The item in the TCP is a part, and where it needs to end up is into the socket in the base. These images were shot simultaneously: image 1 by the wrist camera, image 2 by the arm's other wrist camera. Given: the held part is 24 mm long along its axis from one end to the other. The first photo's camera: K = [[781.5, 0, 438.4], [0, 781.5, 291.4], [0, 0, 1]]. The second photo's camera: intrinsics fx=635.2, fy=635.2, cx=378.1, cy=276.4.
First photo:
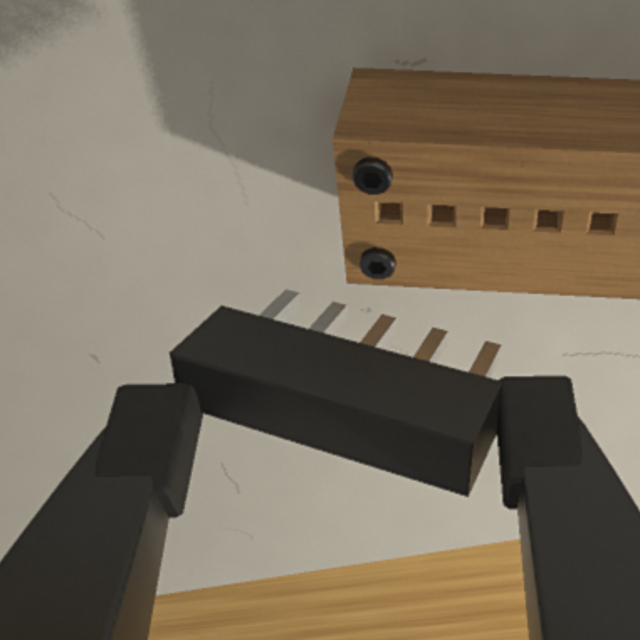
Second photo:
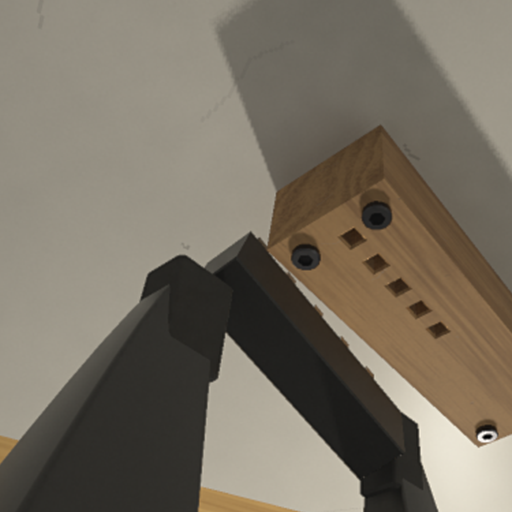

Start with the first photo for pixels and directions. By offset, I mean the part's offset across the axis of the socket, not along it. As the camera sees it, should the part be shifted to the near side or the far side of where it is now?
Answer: the near side

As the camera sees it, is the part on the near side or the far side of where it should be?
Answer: the far side

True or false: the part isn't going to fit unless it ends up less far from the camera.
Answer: True

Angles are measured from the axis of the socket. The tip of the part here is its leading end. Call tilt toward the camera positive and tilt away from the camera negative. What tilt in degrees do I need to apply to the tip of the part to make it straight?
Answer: +10.8°

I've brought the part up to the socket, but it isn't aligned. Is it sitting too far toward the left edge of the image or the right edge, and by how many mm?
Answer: The left edge, 14 mm

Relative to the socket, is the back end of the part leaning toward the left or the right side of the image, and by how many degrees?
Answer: Toward the left side, 17.4 degrees
